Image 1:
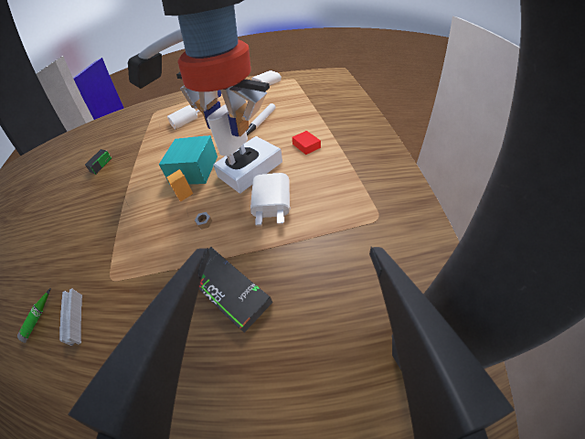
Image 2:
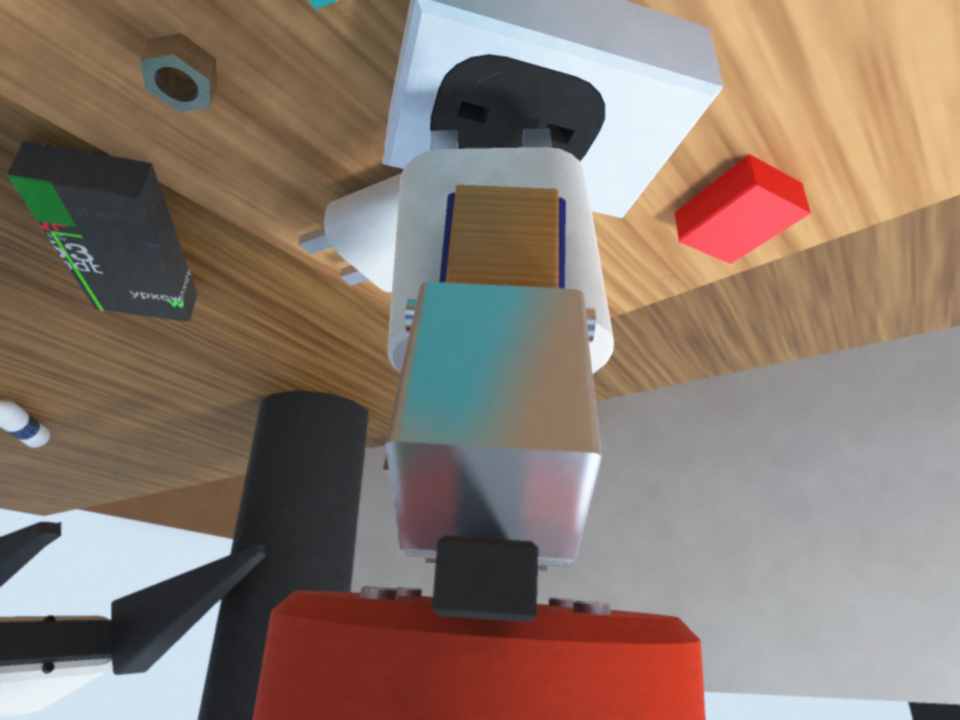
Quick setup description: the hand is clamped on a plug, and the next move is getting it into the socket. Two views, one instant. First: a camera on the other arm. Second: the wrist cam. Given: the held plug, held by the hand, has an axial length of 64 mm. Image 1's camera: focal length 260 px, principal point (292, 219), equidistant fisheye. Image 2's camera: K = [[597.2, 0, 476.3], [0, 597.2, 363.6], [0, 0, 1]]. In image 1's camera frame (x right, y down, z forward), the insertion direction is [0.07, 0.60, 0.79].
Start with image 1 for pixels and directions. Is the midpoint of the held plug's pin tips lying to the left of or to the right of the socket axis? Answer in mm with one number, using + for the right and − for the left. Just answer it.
-4.6
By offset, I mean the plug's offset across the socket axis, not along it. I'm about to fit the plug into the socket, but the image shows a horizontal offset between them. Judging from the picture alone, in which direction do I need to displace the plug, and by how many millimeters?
Right, 4.6 mm.
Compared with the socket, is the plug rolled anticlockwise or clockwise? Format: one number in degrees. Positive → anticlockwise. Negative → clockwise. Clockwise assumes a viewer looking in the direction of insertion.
+17
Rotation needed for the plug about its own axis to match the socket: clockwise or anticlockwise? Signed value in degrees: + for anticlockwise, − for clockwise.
-17
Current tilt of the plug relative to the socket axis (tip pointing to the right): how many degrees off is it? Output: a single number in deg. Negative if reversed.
+3
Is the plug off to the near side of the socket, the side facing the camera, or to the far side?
near
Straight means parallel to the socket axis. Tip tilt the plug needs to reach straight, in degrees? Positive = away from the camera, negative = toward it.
+6°
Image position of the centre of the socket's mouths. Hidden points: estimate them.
(241, 157)
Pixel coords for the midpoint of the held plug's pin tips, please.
(238, 158)
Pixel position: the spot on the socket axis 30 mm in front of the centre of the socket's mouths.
(236, 137)
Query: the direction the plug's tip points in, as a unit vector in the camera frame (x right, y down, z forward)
[0.15, 0.66, 0.73]
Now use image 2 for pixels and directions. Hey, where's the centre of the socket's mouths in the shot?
(516, 123)
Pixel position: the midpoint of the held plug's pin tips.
(490, 135)
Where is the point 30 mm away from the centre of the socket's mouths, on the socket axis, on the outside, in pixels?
(517, 220)
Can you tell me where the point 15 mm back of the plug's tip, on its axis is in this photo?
(492, 177)
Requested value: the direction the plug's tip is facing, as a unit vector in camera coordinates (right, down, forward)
[-0.02, -0.84, 0.54]
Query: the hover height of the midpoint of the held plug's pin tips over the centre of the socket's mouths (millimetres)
4.4 mm
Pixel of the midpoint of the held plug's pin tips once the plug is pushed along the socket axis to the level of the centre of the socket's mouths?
(490, 122)
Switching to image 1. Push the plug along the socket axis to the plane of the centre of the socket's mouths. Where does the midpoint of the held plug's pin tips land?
(238, 160)
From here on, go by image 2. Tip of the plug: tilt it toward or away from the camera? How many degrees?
Toward, 6°
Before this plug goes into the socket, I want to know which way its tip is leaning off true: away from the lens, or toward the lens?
Away from the lens
